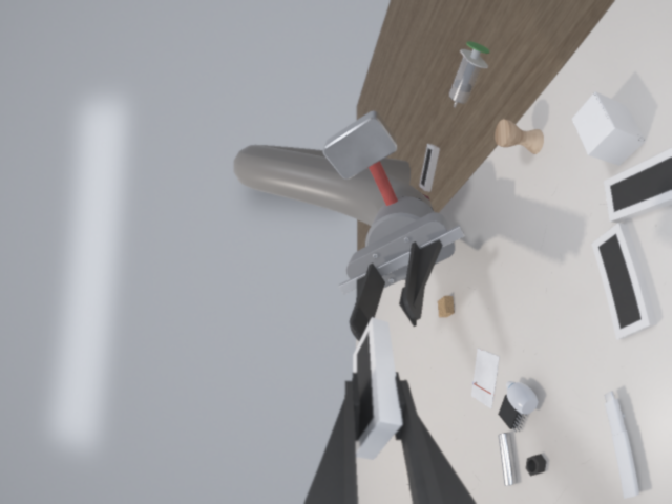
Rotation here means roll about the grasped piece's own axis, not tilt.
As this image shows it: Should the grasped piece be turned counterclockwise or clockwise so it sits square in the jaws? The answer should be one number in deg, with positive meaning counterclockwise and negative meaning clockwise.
+19
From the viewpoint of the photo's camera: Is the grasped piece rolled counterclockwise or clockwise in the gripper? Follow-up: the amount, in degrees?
19° clockwise
